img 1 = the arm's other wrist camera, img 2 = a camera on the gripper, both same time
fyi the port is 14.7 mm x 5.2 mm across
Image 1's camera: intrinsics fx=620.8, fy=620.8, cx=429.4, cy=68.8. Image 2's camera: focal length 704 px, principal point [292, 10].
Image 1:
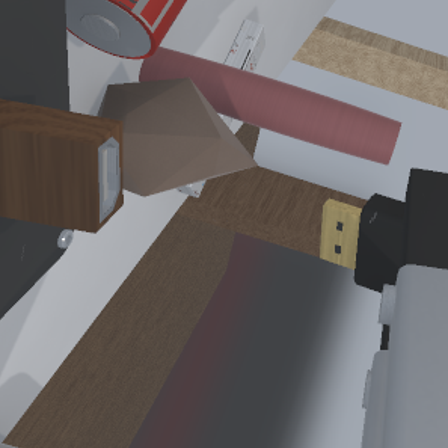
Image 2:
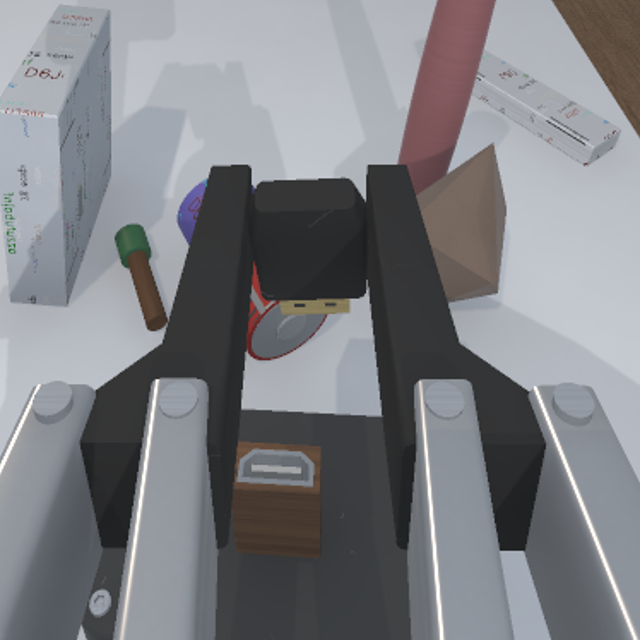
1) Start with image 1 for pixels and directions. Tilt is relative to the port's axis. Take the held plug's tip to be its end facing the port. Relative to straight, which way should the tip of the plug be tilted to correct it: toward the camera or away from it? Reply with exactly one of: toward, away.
toward

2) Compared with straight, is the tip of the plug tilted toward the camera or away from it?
The tip is tilted 12.7° away from the camera.

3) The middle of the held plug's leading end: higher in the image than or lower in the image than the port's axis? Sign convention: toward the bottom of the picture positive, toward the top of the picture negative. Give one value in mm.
2.0

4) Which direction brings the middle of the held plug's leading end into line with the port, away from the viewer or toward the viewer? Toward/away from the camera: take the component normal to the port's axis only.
Toward

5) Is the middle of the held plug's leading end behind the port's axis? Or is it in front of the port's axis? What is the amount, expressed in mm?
Behind, 12.5 mm

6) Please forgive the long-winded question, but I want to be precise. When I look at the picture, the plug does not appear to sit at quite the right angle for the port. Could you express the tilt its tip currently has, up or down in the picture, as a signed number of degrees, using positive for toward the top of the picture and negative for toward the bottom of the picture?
+7.3°

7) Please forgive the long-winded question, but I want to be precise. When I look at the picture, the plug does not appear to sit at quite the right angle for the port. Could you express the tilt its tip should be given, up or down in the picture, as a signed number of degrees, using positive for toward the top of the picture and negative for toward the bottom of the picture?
-7.3°

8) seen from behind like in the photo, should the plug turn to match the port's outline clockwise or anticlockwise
clockwise

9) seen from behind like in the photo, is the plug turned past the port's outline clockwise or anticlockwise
anticlockwise

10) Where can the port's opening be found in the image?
[109, 176]

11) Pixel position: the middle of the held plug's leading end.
[325, 225]

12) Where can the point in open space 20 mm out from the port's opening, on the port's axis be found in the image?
[209, 194]

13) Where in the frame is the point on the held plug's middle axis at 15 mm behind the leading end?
[389, 247]

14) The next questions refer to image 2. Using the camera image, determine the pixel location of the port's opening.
[276, 466]

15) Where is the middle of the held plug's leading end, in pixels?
[315, 303]

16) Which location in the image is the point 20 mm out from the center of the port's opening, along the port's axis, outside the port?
[272, 411]

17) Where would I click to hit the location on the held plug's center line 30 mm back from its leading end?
[307, 225]

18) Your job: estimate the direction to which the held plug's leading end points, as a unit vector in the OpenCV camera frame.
[0.07, 0.74, 0.67]

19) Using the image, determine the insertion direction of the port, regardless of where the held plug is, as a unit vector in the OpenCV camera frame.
[0.03, 0.89, 0.46]

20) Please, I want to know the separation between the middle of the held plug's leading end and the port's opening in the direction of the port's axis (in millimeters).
42.3 mm

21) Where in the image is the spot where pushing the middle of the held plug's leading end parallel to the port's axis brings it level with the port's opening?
[317, 429]

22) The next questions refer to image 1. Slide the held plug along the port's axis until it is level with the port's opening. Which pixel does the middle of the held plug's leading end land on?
[132, 191]

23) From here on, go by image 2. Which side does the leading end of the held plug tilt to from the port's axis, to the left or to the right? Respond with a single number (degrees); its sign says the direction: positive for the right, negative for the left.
3.0

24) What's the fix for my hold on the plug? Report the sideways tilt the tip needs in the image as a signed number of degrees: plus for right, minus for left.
-3.0°
